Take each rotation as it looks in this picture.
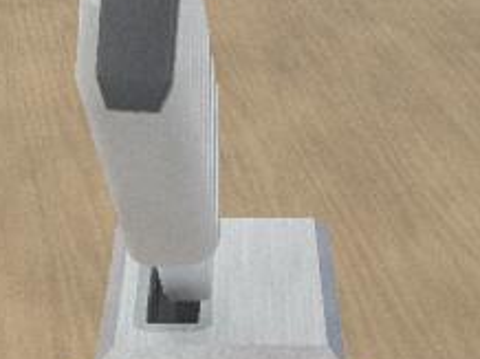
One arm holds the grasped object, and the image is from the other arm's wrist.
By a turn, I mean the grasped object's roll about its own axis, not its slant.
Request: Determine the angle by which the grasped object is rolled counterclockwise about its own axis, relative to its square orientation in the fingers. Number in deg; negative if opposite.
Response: -7
